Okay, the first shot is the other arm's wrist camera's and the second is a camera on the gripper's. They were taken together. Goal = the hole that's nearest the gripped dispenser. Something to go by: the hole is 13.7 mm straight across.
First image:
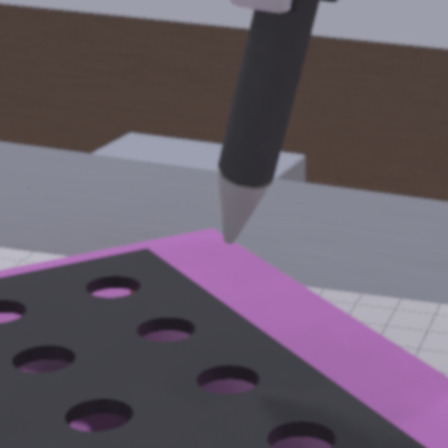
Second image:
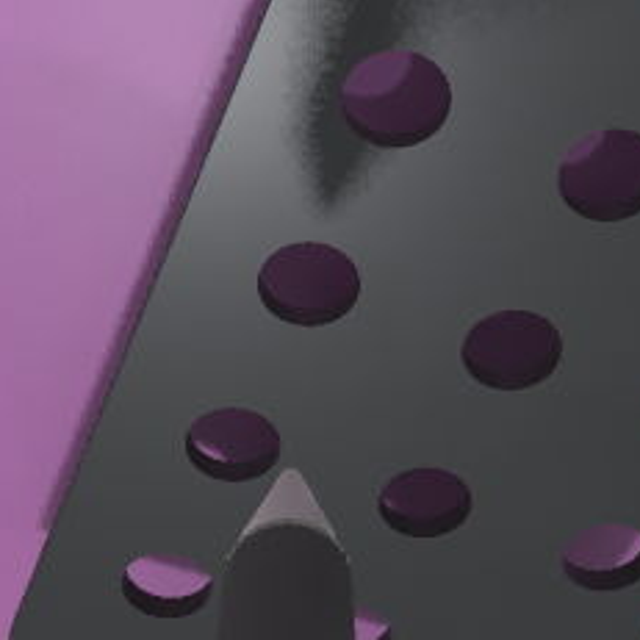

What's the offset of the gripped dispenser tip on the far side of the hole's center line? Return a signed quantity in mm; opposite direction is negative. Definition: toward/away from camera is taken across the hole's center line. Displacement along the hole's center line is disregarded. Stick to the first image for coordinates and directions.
1.9
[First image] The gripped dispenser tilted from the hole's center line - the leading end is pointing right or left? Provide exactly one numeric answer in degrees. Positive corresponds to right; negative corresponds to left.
-11.8
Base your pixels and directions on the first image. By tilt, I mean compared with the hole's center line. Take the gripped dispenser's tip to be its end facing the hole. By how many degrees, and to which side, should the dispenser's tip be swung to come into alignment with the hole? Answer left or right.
11.8 degrees, right
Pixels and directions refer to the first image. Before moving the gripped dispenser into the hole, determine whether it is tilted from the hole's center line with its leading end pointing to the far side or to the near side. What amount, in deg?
far side, 10.9 deg
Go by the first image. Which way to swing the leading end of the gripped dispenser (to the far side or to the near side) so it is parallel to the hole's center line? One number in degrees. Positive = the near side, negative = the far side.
10.9
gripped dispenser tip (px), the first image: [228, 241]
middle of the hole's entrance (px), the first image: [228, 379]
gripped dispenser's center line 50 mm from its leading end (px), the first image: [281, 24]
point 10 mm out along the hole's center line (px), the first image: [228, 337]
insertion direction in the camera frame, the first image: [-0.04, 0.95, 0.32]
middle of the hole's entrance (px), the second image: [308, 284]
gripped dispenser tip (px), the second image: [290, 478]
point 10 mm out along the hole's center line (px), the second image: [307, 335]
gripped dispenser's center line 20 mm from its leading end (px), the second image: [287, 604]
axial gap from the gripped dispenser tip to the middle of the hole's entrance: 31.4 mm
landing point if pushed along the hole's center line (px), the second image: [297, 291]
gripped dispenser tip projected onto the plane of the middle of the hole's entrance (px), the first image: [228, 375]
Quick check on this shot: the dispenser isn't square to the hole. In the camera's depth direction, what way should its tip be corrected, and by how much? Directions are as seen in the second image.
Toward the camera, 16.0°
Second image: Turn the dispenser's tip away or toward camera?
toward
